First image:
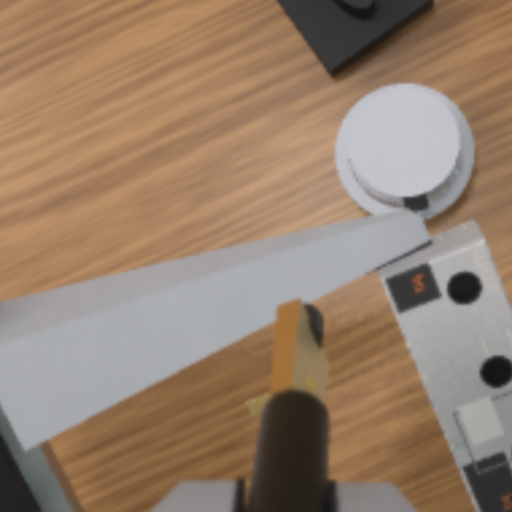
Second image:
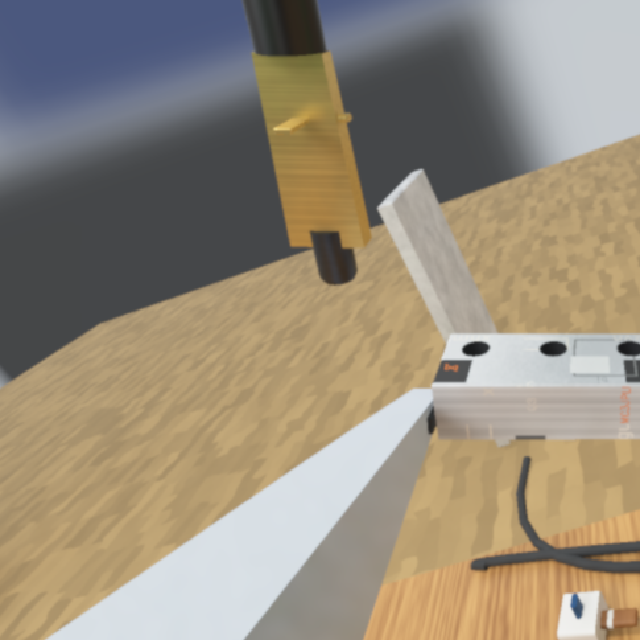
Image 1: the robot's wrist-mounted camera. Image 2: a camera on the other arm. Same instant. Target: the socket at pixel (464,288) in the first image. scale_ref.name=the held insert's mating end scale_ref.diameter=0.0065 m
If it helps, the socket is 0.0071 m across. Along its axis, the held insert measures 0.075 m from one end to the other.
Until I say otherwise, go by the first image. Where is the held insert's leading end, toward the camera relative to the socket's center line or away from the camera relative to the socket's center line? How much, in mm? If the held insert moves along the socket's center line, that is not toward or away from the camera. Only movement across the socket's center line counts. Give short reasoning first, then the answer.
The first image: tip at (304, 318), socket at (464, 288)
The second image: tip at (339, 277), socket at (475, 348)
Let g be the gap along the axis, d the offset away from the first image's camera, and s the offset to the right in the first image
s ≈ -29.8 mm
In the first image it looks -6.2 mm out along the axis: 0.34 g + 0.92 d + 0.18 s = -6.2
In the second image it looks 15.5 mm out along the axis: 0.84 g - 0.19 d + 0.51 s = 15.5
Solving: g = 33.5 mm, d = -13.3 mm
=> toward, 13.3 mm
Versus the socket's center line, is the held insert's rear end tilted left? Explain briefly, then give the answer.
Tip at (304, 318)
50 mm back along its center line: (291, 462)
If it were straight, that would be at (308, 448)
The difference has a component of 20.2 px left
At about 7.66 px/mm, that's 20.2 / 7.66 = 2.6 mm
Its rear end leans asin(2.6 / 50) = 3° that way, so its tip points right
=> yes
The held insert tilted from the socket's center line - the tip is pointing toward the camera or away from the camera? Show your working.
Tip at (304, 318)
50 mm back along its center line: (291, 462)
If it were straight, that would be at (308, 448)
The difference has a component of 9.7 px away from the camera
At about 7.06 px/mm, that's 9.7 / 7.06 = 1.4 mm
Its rear end leans asin(1.4 / 50) = 2° that way, so its tip points toward the camera
=> toward
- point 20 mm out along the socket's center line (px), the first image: (479, 322)
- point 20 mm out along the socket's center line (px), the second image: (469, 276)
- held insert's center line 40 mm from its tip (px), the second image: (288, 39)
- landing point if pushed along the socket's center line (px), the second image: (369, 422)
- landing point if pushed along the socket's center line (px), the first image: (303, 262)
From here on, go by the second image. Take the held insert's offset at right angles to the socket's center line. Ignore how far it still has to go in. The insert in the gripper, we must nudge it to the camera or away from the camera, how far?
Away from the camera, 20.9 mm.
